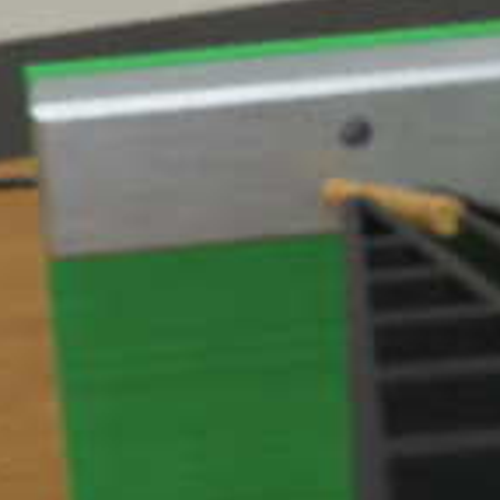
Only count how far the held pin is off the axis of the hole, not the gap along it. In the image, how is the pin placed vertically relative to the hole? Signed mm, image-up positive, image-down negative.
-8.7 mm

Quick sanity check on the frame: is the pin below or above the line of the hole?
Below

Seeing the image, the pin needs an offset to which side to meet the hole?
The right

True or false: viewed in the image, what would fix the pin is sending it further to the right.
True

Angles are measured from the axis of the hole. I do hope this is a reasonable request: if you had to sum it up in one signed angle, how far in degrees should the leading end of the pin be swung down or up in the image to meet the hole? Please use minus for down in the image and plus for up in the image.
+12°

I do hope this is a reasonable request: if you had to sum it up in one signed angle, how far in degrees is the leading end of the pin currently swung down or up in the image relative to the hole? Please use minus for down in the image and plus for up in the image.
-12°

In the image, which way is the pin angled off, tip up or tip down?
Tip down

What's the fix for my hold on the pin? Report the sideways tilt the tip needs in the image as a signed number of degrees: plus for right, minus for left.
9°
